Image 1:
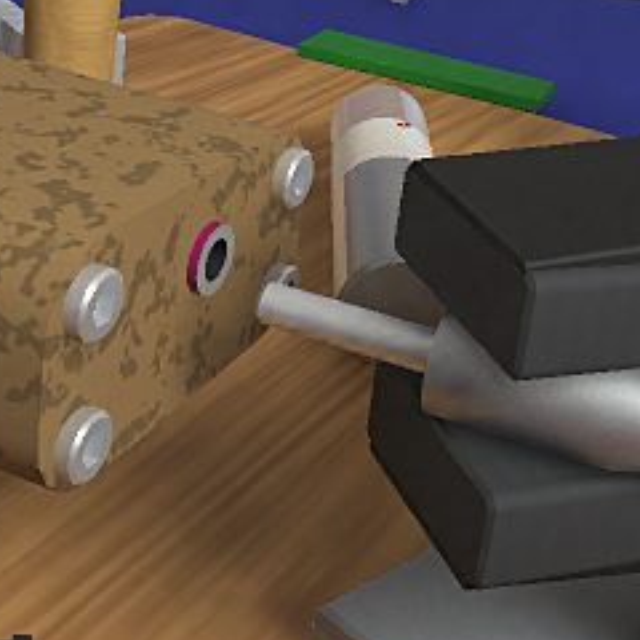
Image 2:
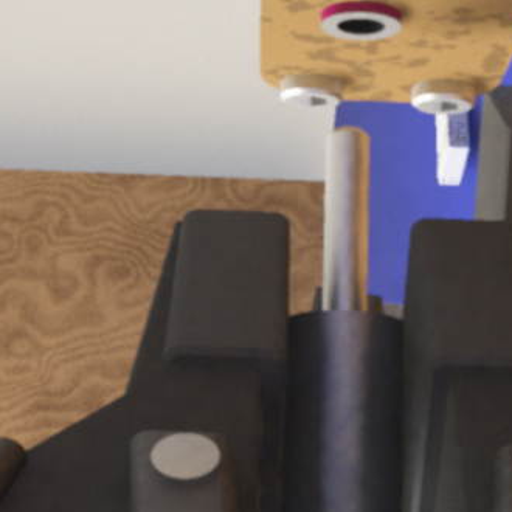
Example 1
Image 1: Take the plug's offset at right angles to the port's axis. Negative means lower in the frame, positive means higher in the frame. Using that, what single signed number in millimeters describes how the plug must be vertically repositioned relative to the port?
+2.3 mm
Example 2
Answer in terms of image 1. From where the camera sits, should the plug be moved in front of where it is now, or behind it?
behind
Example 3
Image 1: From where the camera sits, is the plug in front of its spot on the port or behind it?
in front
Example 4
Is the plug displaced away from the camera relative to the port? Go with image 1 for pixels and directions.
No
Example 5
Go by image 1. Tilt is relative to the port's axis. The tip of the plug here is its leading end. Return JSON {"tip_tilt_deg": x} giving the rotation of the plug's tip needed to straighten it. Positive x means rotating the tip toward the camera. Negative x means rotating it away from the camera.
{"tip_tilt_deg": -1.9}
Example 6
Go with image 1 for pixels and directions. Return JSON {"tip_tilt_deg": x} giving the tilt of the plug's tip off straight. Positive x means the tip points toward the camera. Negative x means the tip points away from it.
{"tip_tilt_deg": 1.9}
